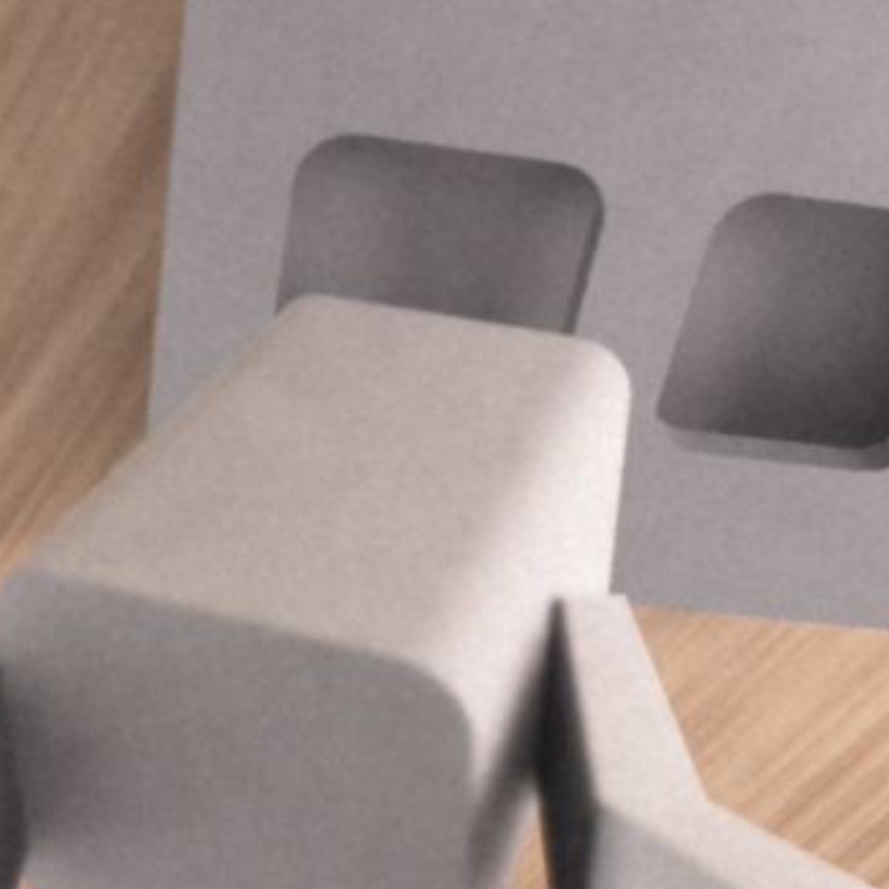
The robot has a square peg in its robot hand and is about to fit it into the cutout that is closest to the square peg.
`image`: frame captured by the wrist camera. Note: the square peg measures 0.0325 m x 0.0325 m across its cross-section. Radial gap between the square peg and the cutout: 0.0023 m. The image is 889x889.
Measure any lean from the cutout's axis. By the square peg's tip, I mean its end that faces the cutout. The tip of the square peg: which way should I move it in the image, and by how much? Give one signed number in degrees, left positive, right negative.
22°
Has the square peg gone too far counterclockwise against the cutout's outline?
Yes
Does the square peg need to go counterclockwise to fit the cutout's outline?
No
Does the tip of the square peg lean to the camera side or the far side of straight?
It leans to the far side, by 8°.
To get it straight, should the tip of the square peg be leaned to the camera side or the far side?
Lean it 8° to the camera side.
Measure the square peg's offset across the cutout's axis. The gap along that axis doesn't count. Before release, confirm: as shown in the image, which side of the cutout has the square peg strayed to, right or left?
Left
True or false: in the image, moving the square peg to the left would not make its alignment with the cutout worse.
False
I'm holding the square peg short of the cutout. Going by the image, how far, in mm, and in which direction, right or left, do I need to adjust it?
2 mm, right
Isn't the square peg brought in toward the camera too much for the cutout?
Yes
